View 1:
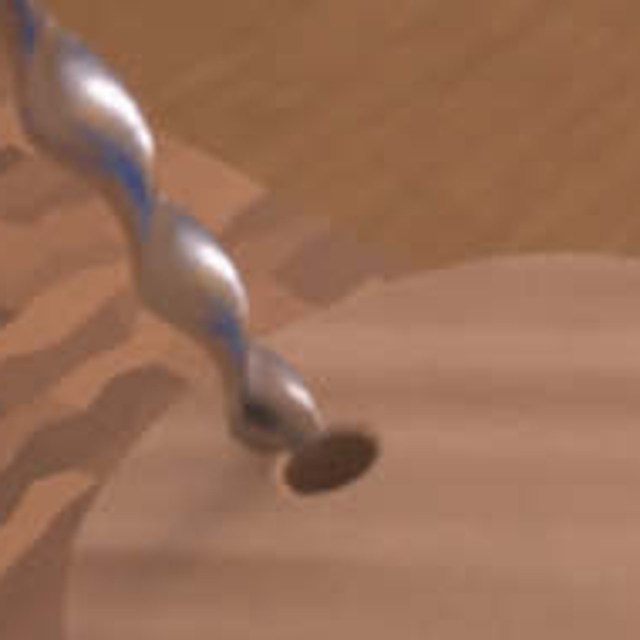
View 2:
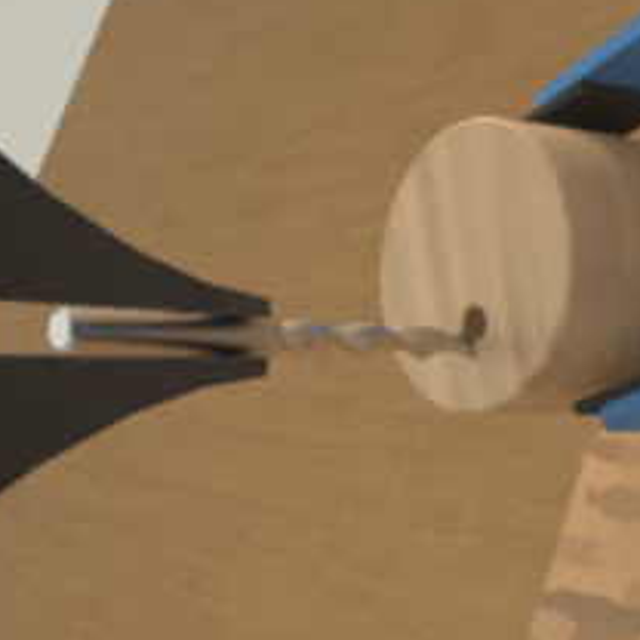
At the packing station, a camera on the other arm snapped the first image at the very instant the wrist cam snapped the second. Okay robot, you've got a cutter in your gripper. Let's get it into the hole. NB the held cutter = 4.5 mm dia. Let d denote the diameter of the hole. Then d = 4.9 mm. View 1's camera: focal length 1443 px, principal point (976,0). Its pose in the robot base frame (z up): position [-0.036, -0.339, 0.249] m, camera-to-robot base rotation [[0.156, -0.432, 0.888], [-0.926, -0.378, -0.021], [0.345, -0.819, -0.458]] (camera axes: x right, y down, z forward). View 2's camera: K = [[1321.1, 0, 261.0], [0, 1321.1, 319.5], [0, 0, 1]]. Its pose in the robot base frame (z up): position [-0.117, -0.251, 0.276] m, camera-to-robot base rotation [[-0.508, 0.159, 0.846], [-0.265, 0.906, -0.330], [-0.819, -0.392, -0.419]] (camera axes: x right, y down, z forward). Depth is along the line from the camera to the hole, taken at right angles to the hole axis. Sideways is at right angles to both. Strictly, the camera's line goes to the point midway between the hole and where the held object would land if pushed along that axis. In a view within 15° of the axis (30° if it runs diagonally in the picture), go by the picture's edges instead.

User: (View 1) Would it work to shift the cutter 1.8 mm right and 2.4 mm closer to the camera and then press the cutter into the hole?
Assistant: No. Swing the cutter's back end 10° right and 9° farther from the camera, pivoting on its leading end. Then make that move, and slide it straight in.
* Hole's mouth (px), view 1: (328,457)
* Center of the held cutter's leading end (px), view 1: (286,438)
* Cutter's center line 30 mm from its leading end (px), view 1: (22,30)
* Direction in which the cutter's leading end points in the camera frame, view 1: [0.08, 0.78, 0.62]
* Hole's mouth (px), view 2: (473,323)
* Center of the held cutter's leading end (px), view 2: (469,345)
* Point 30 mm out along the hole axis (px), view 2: (283,314)
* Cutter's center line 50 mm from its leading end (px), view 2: (186,334)
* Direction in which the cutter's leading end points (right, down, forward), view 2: [0.72, 0.04, 0.69]
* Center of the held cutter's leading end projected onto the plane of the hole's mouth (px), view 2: (471,345)
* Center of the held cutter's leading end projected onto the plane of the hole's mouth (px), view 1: (288,444)
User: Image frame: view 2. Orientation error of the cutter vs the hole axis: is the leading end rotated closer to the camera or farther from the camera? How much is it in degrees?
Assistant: Farther, 13°
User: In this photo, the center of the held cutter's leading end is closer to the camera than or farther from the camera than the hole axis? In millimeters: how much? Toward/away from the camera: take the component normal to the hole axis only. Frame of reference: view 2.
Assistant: Farther, 0.1 mm
